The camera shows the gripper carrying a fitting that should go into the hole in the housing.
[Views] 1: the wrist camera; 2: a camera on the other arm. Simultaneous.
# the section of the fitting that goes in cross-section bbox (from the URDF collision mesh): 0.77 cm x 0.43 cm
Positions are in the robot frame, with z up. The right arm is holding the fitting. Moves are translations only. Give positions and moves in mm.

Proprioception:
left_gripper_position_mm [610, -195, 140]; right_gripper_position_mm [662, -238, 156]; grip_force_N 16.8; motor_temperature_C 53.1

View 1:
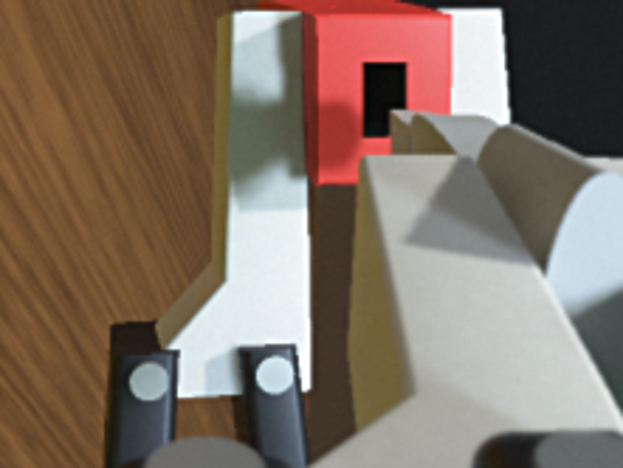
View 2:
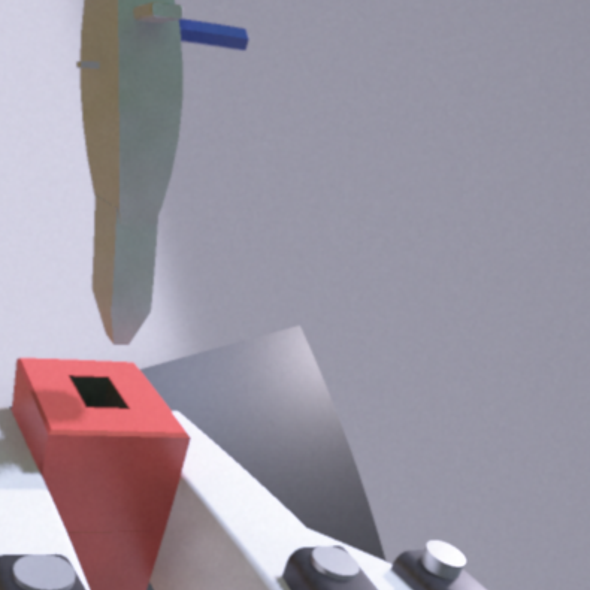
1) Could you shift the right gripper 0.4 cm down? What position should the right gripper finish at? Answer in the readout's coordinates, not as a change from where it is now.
[662, -238, 152]
